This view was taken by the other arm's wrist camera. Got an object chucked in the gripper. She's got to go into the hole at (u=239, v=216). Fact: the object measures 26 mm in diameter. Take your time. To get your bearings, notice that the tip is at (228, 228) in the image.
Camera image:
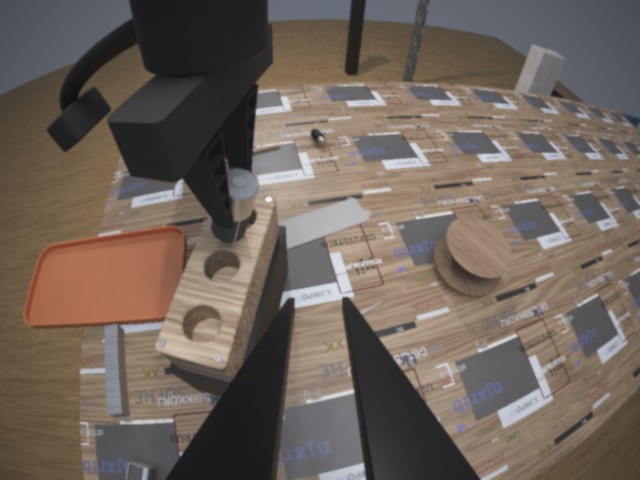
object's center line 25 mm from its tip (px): (233, 207)
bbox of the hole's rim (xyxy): [223, 204, 256, 229]
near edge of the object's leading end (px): (231, 243)
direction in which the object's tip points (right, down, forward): [-0.34, 0.52, 0.78]
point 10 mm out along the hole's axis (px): (237, 208)
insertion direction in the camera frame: [-0.04, 0.59, 0.80]
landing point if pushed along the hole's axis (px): (230, 234)
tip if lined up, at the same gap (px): (238, 210)

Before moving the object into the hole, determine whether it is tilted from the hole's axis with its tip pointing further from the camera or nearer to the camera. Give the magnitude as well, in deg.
9 degrees further

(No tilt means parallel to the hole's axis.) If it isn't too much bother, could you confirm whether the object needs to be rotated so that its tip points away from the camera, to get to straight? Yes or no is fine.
No

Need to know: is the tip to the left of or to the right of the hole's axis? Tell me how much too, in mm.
11 mm left

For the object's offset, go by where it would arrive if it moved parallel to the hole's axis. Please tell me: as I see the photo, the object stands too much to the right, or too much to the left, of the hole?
Too much to the left

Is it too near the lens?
Yes
